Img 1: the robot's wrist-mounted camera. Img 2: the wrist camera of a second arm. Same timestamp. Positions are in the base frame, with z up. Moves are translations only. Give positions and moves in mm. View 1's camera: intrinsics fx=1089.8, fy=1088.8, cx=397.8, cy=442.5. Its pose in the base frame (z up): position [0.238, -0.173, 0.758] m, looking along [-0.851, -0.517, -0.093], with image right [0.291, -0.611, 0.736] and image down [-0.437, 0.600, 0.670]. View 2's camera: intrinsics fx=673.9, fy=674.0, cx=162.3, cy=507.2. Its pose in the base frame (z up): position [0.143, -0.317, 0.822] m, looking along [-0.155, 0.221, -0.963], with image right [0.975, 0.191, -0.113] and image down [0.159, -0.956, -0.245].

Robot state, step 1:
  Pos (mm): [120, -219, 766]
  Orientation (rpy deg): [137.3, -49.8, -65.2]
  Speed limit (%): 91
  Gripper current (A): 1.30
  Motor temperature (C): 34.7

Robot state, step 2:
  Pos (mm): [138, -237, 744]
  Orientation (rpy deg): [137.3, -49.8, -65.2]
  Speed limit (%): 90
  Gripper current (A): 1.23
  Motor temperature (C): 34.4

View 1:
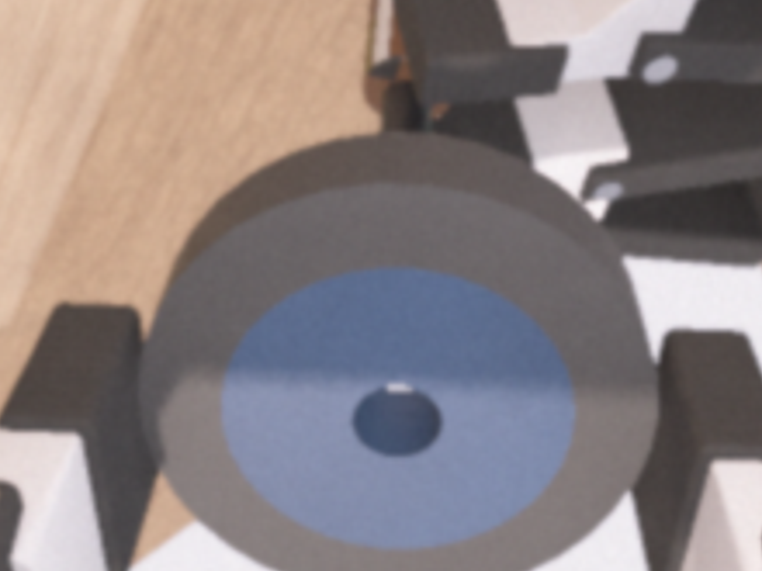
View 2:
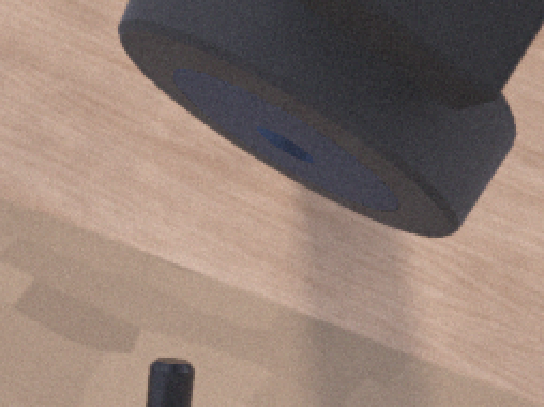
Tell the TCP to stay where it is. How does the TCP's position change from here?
[0, 0, 0]
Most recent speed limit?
90%
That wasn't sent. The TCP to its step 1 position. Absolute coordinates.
[120, -219, 766]
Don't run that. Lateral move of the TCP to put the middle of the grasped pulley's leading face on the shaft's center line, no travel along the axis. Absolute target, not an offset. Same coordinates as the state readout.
[125, -238, 746]
